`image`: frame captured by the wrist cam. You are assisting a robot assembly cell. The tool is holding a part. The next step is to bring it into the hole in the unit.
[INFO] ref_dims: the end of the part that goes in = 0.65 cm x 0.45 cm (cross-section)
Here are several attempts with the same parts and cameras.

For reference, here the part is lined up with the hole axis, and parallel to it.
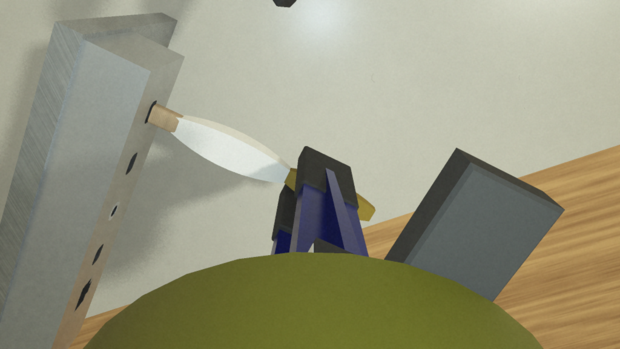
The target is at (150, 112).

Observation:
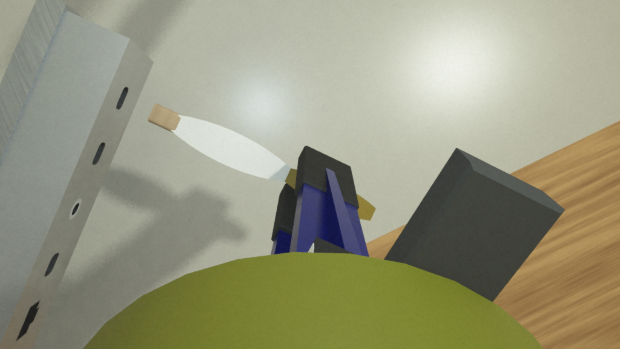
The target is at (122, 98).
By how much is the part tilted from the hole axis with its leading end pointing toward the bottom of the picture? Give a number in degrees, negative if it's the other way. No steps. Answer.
-2
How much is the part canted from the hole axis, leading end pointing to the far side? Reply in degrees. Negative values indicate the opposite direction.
0
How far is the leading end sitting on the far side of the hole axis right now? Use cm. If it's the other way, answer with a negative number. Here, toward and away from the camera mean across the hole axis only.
-0.53
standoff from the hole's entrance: 1.18 cm

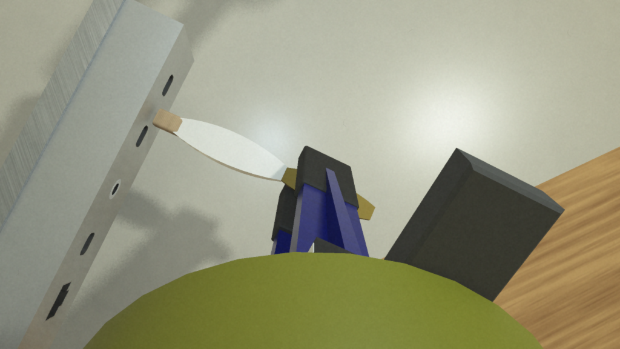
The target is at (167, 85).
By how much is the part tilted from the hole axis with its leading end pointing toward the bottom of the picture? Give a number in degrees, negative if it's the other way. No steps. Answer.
1
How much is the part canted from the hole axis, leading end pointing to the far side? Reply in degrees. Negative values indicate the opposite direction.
8
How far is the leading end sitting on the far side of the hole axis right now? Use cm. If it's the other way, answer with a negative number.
-0.13
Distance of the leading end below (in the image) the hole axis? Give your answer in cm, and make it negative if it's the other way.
1.17
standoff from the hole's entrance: 0.16 cm

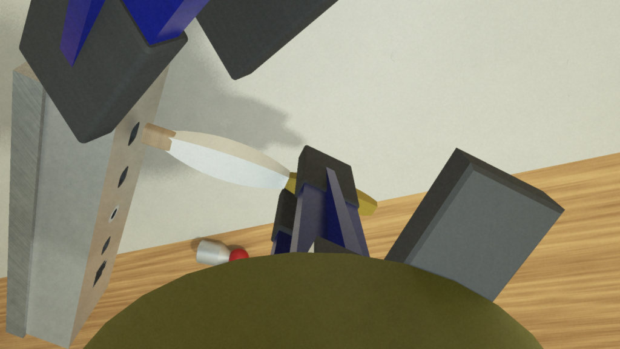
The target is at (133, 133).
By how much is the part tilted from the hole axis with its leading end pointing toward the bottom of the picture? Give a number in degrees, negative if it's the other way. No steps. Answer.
7
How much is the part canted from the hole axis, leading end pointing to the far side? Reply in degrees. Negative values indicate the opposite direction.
-3
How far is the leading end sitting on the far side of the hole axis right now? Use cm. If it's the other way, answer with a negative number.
0.08
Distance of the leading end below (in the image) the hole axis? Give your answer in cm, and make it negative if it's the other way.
-0.17
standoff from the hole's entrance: 0.24 cm

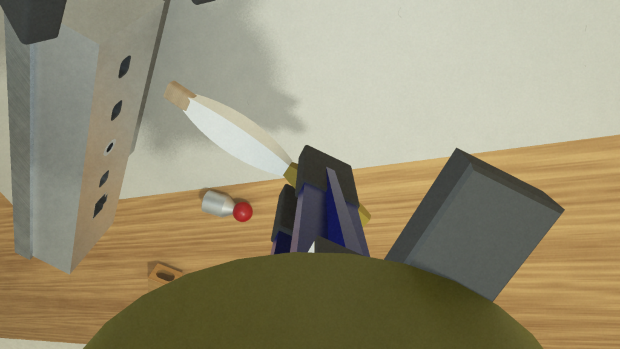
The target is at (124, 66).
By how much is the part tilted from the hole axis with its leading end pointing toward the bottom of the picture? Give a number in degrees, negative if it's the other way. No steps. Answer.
-5
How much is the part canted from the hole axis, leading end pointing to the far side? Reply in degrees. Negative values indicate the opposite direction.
3
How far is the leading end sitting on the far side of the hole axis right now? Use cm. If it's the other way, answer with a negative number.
0.55
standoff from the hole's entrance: 1.42 cm

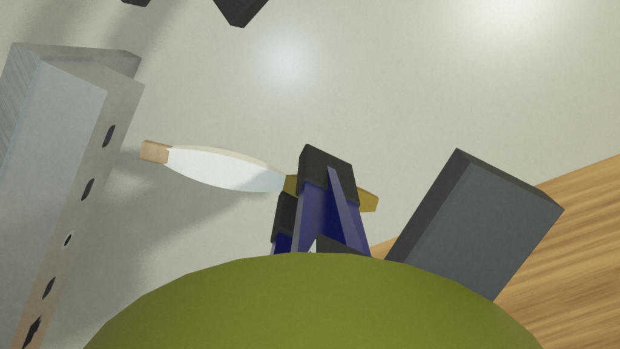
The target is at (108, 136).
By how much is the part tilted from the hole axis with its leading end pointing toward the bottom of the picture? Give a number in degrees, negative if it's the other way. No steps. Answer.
11
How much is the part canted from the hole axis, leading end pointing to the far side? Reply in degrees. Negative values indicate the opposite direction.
5
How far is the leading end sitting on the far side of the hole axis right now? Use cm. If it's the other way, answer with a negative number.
0.20
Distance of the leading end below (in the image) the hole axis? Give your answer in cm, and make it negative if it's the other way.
-0.06
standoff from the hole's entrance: 1.11 cm

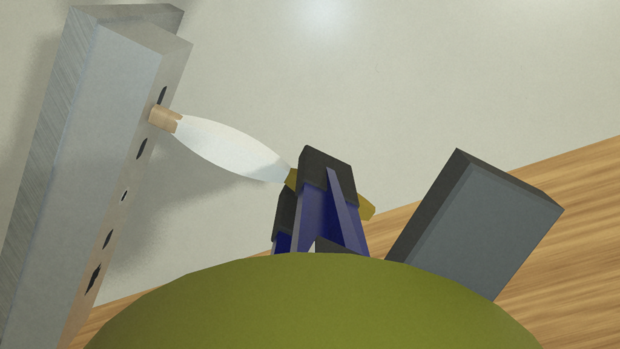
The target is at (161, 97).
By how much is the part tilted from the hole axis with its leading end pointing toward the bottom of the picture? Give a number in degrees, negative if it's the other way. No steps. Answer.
0
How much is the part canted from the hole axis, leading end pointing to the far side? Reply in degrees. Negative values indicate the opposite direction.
0
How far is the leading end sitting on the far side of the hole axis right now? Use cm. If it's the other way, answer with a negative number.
-0.31
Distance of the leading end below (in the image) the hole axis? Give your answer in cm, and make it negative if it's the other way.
0.60
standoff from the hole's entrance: 0.02 cm

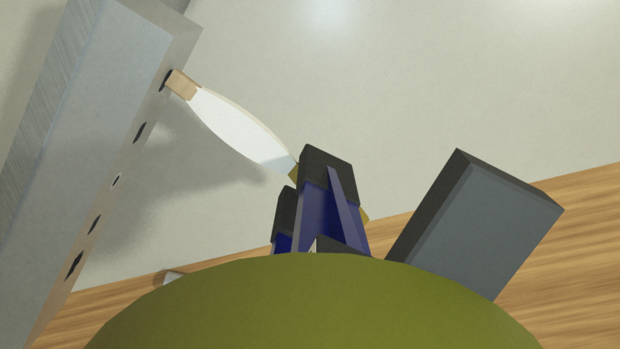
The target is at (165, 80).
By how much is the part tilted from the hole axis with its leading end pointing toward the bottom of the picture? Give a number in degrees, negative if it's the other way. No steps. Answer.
-7
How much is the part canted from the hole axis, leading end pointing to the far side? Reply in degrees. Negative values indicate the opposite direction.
-2
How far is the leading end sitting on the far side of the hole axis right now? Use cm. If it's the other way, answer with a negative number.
0.03
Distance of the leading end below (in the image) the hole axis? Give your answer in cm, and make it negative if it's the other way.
-0.19
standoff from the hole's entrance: 0.07 cm
